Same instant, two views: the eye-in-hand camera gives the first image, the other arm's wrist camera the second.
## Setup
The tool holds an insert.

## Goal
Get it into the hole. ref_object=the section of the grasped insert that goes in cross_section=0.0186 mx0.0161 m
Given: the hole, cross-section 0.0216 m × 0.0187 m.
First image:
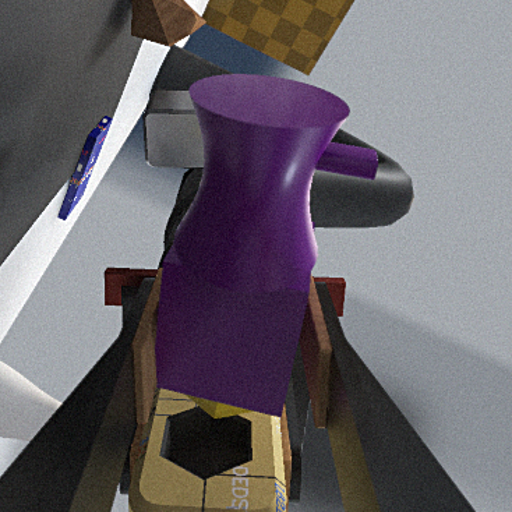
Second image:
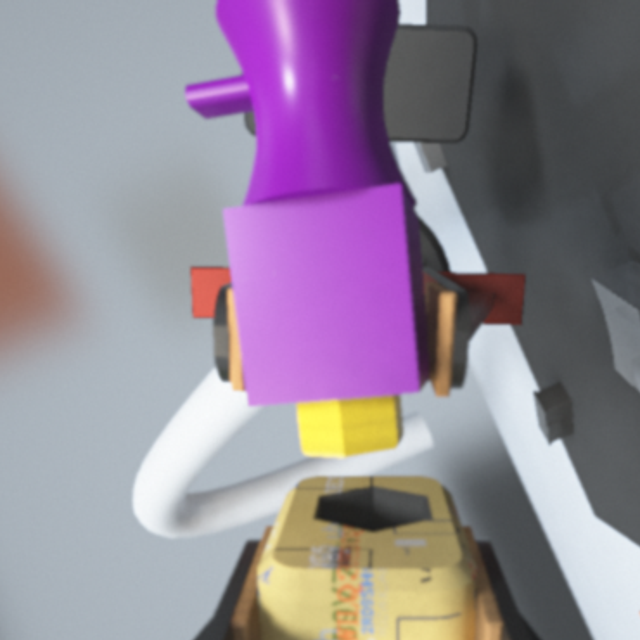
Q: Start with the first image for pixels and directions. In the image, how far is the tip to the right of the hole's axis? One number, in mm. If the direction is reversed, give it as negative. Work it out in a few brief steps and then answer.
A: Tip at x=222, y=388, hole at x=207, y=437
Gap along the axis ≈ 11.8 mm
Pushed straight in, it lands at x=221, y=430
Its miss has a component of 13.4 px to the right
Scale that way ≈ 4.31 px/mm
Offset = 13.4 / 4.31 = 3.1 mm
Final answer: 3.1

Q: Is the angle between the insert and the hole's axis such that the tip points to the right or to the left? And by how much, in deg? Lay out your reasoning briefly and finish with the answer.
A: Tip at x=222, y=388
50 mm back along its center line: x=255, y=189
If it were straight, that would be at x=230, y=178
The difference has a component of 23.6 px to the right
At about 5.14 px/mm, that's 23.6 / 5.14 = 4.6 mm
Its tail end leans asin(4.6 / 50) = 5° that way, so its tip points to the left
Final answer: Left, 5 degrees

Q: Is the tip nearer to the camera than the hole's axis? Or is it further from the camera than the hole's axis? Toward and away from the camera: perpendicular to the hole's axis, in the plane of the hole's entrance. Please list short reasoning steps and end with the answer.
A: The first image: tip at x=222, y=388, hole at x=207, y=437
The second image: tip at x=354, y=447, hole at x=373, y=507
Let g be the gap along the axis, d the offset away from the first image's camera, and s the offset to the right in the first image
s ≈ 3.1 mm
In the first image it looks 10.1 mm out along the axis: 0.73 g + 0.69 d - 0.01 s = 10.1
In the second image it looks 10.2 mm out along the axis: 0.94 g - 0.35 d - 0.01 s = 10.2
Solving: g = 11.7 mm, d = 2.3 mm
Final answer: Further

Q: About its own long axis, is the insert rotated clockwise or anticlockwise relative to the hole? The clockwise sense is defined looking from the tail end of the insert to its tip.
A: Clockwise
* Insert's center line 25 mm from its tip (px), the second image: x=339, y=299
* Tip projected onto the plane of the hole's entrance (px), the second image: x=355, y=511

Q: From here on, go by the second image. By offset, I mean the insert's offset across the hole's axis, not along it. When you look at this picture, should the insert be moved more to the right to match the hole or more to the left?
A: right

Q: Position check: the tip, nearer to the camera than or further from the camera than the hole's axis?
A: Nearer

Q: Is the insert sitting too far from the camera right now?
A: No
